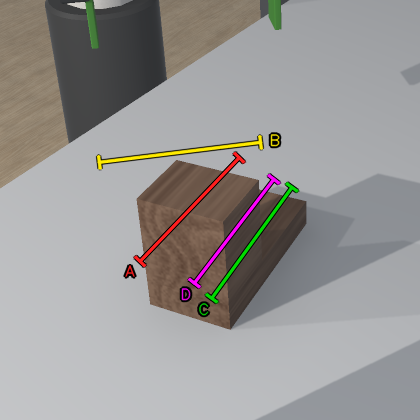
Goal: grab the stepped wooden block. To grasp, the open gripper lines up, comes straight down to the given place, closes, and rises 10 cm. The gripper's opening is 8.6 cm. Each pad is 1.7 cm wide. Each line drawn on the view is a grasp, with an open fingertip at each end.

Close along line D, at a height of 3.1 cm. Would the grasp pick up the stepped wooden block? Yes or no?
Yes
